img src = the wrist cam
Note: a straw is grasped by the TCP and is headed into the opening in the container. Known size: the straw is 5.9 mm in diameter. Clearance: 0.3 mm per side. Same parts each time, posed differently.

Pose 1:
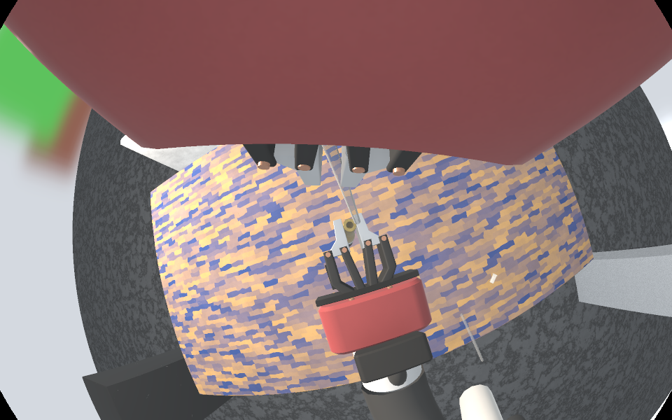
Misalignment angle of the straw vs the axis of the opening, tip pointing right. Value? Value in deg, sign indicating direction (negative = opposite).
9
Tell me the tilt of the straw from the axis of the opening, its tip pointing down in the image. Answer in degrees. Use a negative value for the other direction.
4
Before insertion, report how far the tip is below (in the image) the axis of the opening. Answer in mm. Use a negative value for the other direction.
-2.6
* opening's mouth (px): (349, 225)
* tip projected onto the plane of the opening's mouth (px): (356, 222)
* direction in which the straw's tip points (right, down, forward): [0.18, 0.31, 0.93]

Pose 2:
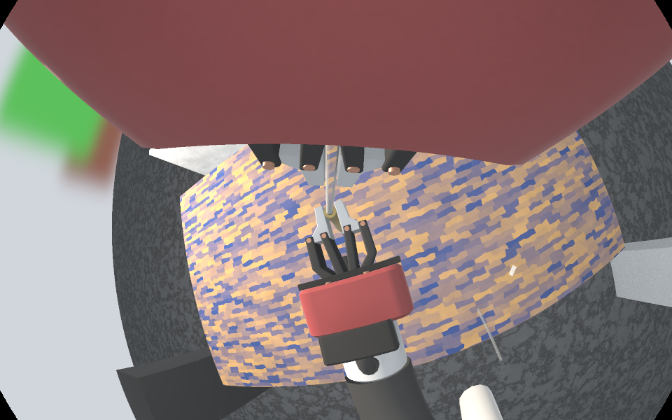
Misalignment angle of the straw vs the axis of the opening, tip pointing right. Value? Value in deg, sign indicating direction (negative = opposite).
-13
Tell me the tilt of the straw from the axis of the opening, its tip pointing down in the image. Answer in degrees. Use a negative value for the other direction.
-1
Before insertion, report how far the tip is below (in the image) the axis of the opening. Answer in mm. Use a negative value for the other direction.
1.4
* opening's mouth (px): (329, 211)
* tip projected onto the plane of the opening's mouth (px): (331, 213)
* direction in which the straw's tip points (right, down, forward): [-0.04, 0.23, 0.97]

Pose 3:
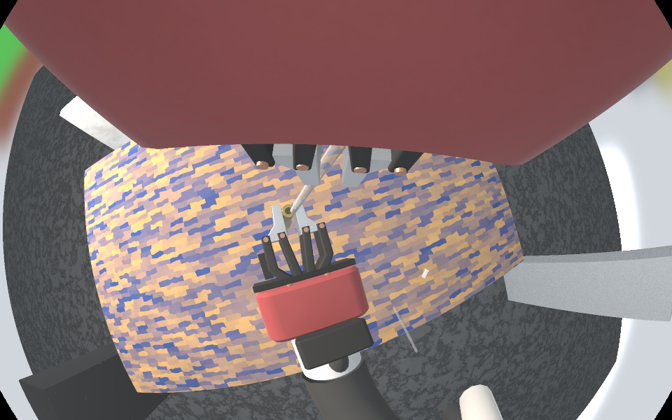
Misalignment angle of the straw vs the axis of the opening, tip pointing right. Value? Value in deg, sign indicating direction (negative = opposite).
-3
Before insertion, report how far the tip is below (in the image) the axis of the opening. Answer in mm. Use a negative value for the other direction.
0.1
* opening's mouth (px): (288, 210)
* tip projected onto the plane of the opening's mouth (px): (293, 211)
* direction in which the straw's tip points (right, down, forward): [-0.31, 0.22, 0.92]

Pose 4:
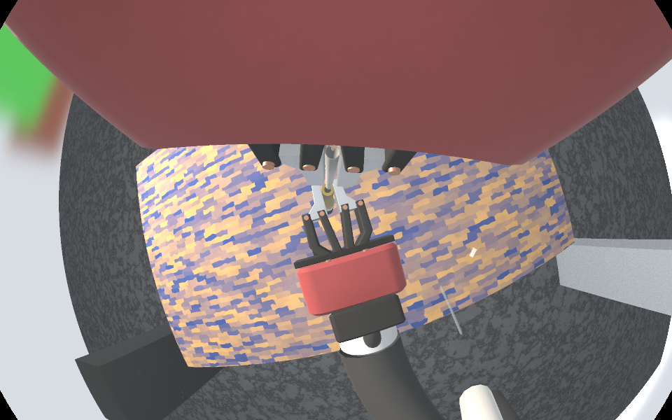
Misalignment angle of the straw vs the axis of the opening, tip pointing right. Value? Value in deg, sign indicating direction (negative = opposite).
0
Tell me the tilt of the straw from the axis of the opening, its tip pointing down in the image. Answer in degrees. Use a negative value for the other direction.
-8
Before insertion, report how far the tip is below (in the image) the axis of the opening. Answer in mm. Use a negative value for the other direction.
-2.1
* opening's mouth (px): (327, 189)
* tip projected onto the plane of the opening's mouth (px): (328, 187)
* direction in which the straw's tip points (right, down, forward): [-0.04, 0.00, 1.00]

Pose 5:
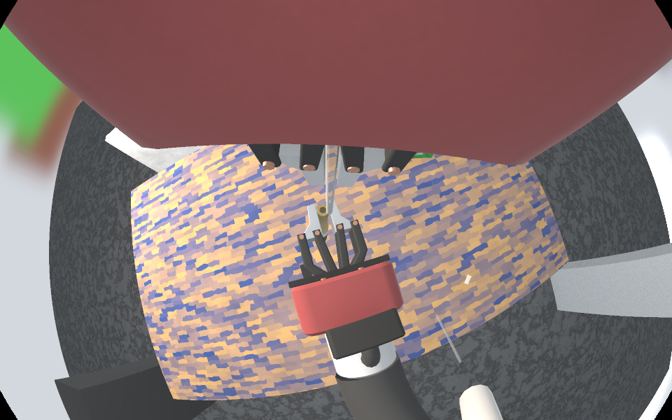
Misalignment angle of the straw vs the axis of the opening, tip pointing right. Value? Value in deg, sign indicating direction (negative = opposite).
2
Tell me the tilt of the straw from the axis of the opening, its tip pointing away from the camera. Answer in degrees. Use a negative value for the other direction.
6
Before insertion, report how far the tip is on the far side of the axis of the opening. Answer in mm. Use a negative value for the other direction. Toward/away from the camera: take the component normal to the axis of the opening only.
-4.3
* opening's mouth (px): (322, 210)
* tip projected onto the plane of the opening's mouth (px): (328, 215)
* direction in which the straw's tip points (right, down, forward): [-0.04, 0.23, 0.97]

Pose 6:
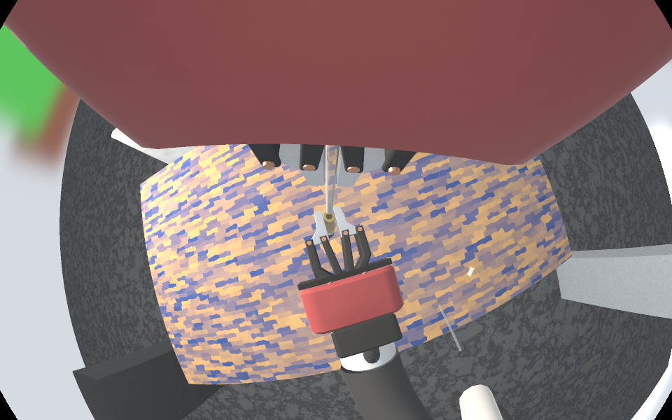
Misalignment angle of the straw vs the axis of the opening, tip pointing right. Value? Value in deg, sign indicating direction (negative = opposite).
0
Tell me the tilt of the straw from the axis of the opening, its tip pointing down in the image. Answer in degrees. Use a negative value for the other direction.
0
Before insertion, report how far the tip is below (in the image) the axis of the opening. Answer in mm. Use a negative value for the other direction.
0.0
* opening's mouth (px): (329, 216)
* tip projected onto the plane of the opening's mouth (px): (329, 216)
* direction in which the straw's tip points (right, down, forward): [-0.04, 0.23, 0.97]

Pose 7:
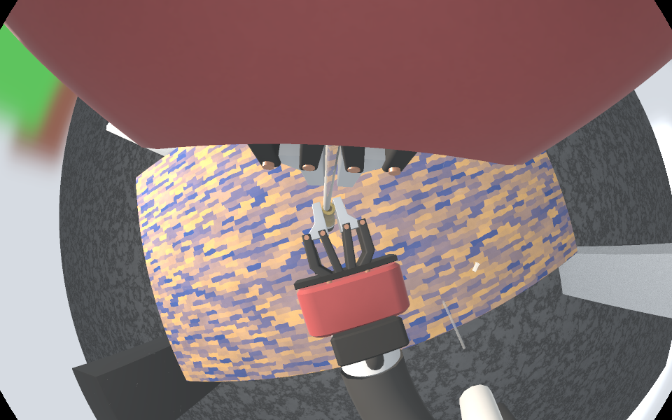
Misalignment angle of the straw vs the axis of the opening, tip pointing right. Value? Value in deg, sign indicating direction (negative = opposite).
-1
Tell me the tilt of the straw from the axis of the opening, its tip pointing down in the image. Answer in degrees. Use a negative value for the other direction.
0
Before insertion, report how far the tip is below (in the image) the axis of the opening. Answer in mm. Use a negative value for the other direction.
-0.8
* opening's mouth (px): (328, 208)
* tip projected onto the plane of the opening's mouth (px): (326, 207)
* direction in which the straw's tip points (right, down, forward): [-0.06, 0.19, 0.98]

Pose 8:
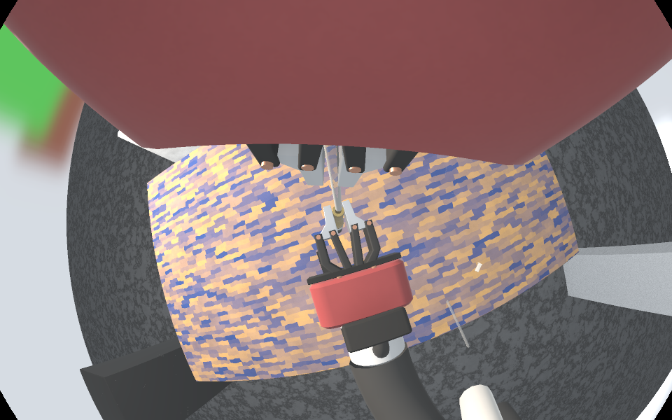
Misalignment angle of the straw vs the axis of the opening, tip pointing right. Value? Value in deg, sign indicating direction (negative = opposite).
2
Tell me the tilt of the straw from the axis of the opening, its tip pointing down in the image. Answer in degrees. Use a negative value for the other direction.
-1
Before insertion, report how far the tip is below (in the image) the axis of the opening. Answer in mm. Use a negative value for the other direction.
2.6
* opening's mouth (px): (338, 210)
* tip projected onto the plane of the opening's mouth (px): (338, 213)
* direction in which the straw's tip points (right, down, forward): [0.04, 0.20, 0.98]
